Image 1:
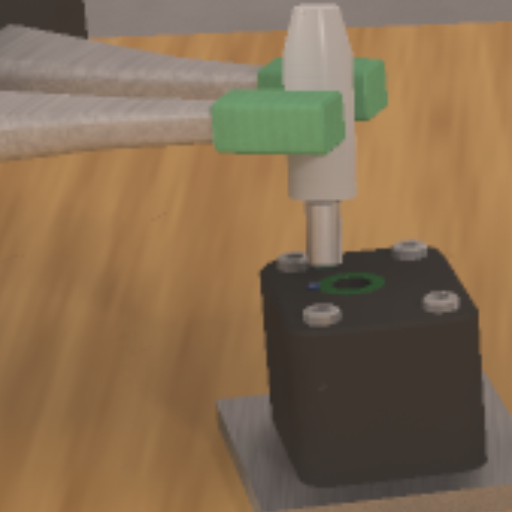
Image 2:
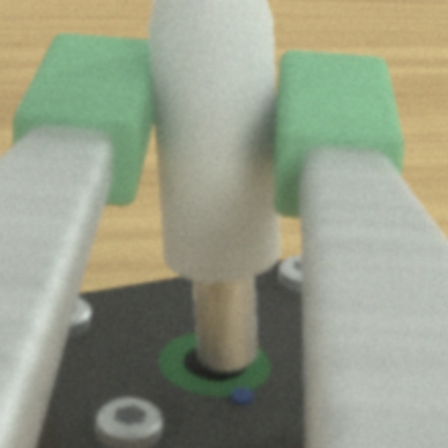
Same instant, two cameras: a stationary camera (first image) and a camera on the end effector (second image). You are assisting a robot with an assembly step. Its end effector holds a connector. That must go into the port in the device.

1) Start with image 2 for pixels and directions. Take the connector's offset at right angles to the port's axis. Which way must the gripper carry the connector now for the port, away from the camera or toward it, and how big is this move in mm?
Away from the camera, 3.6 mm.
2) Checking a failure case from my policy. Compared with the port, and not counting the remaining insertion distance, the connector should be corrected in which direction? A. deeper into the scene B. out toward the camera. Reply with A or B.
A
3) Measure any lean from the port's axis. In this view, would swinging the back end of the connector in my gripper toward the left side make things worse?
Yes
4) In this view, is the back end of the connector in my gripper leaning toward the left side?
Yes
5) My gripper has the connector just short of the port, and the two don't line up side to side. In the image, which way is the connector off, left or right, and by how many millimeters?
Right, 1.2 mm
